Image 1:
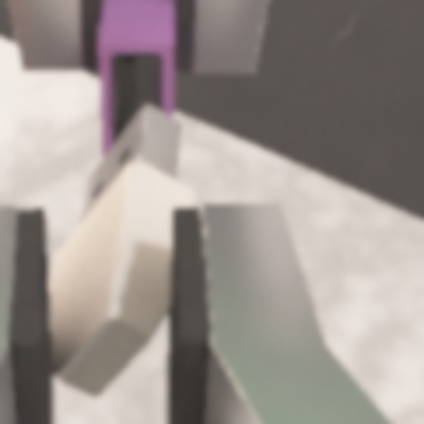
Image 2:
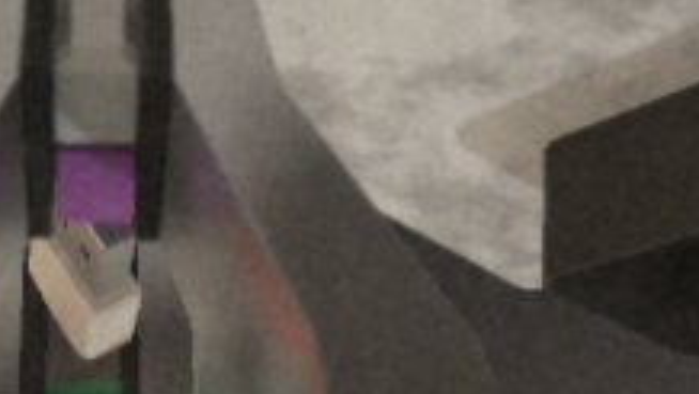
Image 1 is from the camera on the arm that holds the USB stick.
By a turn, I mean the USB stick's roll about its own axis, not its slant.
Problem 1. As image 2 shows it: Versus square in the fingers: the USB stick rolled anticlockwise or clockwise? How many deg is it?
31° anticlockwise
